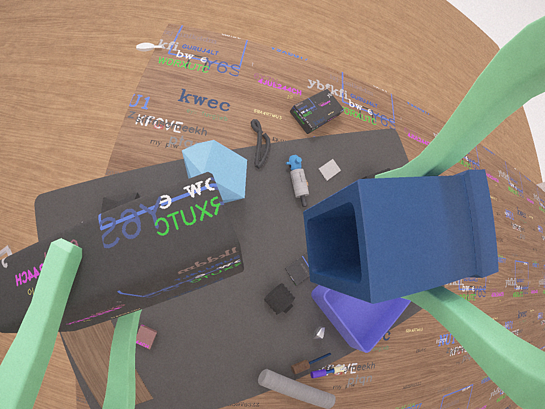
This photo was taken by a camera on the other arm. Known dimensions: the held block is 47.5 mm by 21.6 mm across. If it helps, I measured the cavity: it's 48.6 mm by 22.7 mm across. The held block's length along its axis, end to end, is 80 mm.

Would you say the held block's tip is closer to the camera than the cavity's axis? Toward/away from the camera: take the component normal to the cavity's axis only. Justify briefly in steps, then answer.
Tip at (231, 230), cavity at (328, 245)
Gap along the axis ≈ 32.4 mm
Pushed straight in, it lands at (328, 222)
Its miss has a component of 2.8 px closer to the camera
Scale that way ≈ 0.99 px/mm
Offset = 2.8 / 0.99 = 2.8 mm
Answer: Yes
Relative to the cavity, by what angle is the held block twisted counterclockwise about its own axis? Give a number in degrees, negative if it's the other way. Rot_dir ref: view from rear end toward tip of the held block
12
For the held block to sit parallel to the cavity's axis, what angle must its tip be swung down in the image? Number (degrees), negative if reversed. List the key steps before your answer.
Tip at (231, 230)
50 mm back along its center line: (94, 282)
If it were straight, that would be at (87, 240)
The difference has a component of 42.7 px down in the image
At about 2.98 px/mm, that's 42.7 / 2.98 = 14.3 mm
Its rear end leans asin(14.3 / 50) = 17° that way, so its tip points up in the image
Answer: 17
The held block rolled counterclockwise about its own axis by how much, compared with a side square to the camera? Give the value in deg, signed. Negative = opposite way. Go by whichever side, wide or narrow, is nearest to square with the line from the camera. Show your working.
Across its tip, its midline runs from (220, 203) to (242, 259)
Square to the camera, that would run from (219, 201) to (242, 259)
So it's rolled about 16° counterclockwise
Answer: 16
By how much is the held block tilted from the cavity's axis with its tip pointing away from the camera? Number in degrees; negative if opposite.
1
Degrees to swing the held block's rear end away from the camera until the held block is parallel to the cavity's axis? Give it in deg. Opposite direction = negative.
1
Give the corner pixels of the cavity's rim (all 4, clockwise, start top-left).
(306, 220), (353, 199), (362, 285), (311, 272)
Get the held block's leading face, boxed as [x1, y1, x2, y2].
[211, 171, 244, 269]
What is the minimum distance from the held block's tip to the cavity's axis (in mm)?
8.2 mm
